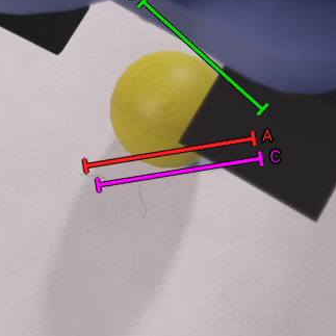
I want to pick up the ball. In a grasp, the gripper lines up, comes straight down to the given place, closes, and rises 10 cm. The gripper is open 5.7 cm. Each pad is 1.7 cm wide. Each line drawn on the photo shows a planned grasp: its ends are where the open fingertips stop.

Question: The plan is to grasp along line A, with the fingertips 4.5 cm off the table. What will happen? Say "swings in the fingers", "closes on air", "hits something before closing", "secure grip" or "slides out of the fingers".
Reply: closes on air
